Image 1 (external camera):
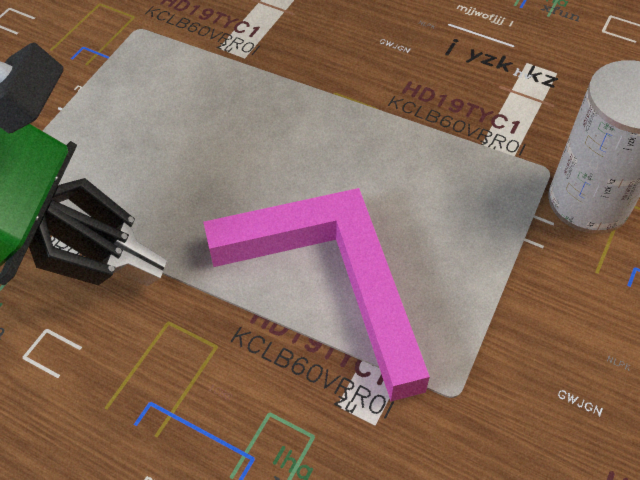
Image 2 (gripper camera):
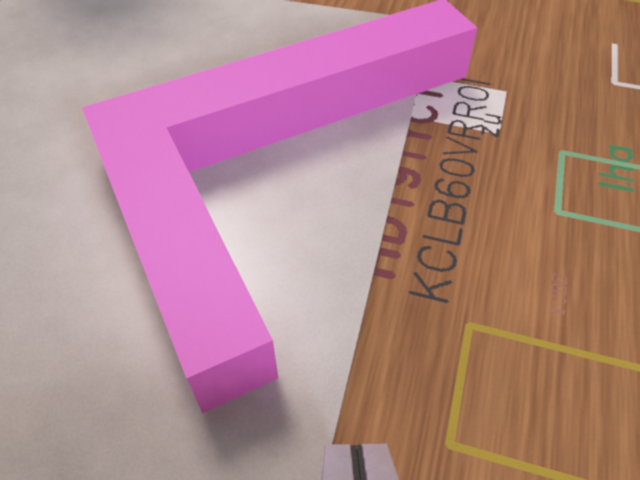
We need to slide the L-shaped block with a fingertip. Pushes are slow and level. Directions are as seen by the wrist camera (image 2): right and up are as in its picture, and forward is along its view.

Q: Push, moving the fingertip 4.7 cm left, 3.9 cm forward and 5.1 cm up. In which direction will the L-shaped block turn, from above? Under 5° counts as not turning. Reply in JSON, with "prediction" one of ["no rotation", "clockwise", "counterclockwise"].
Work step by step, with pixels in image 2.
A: The push goes from [356, 479] to [204, 276].
In image 2, it goes mostly up.
The center of mass is at [257, 143]. Projected to the push's height, it's at [257, 138].
The push's line passes left of the center of mass.
Pushing up, left of the center of mass, turns it clockwise.
Answer: {"prediction": "clockwise"}
